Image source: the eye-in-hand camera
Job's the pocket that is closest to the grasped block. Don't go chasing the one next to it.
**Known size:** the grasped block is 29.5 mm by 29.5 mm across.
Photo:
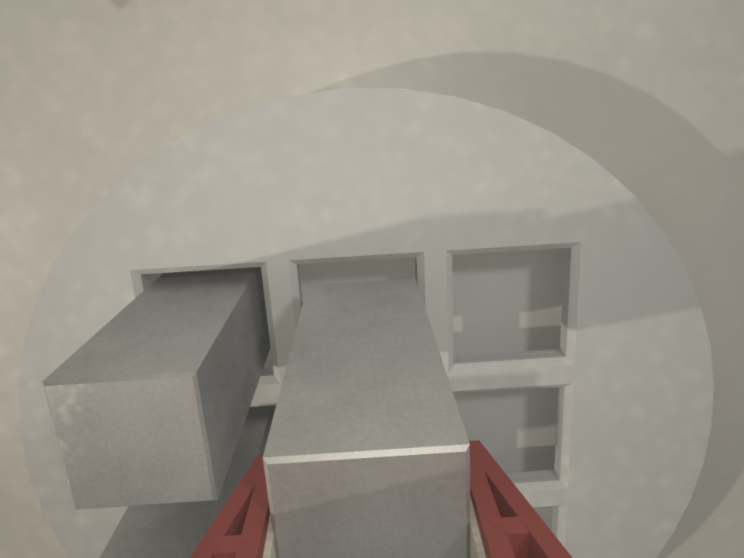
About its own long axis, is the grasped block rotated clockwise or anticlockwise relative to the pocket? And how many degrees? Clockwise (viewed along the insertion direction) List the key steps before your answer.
Across its tip, its midline runs from (314, 333) to (414, 327)
Matched to the pocket, that would run from (314, 333) to (414, 327)
So it's rolled about 0°
Final answer: 0°
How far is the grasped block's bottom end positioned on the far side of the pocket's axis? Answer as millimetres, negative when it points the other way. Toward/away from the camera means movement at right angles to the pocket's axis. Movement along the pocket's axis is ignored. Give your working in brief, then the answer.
Tip at (364, 330), pocket at (360, 319)
Gap along the axis ≈ 9.9 mm
Pushed straight in, it lands at (364, 317)
Its miss has a component of 1.5 px nearer to the camera
Scale that way ≈ 3.12 px/mm
Offset = 1.5 / 3.12 = 0.5 mm
Final answer: -0.5
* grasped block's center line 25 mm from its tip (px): (366, 370)
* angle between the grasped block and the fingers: 6°
